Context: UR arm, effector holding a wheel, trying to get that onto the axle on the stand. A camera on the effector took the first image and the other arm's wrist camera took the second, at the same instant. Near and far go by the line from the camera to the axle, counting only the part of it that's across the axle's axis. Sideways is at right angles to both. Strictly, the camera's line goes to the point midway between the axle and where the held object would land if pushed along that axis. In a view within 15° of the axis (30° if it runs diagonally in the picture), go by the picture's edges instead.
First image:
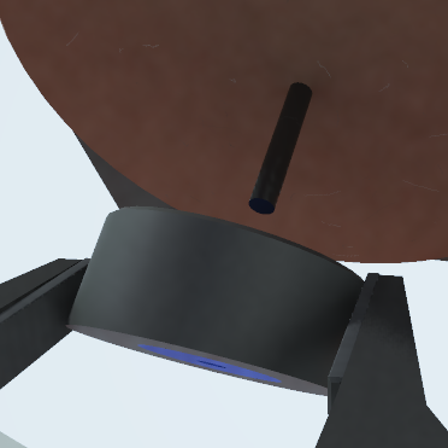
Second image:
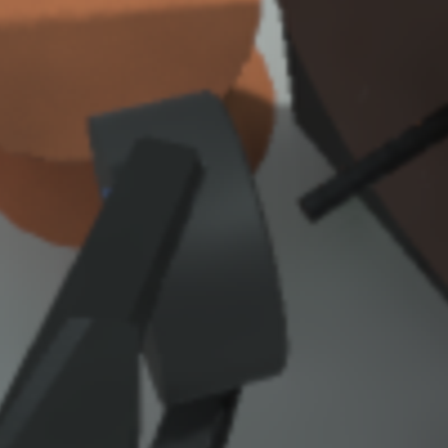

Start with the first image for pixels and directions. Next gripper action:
Swing the wheel's rear end 18° toward the viewer, pivoting on its leading end. Shift the wheel 2 mm toward the viewer. Then guide it straight on.
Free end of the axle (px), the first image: (261, 206)
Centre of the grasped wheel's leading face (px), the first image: (244, 257)
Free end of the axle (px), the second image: (305, 211)
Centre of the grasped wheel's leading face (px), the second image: (245, 233)
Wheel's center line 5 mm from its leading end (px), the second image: (213, 241)
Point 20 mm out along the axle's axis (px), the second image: (194, 281)
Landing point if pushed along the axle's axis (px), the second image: (297, 199)
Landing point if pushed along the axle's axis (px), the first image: (260, 212)
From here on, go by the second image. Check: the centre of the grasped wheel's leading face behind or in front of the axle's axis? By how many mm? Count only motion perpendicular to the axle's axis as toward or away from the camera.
0 mm
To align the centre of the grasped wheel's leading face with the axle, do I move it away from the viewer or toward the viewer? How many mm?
0 mm
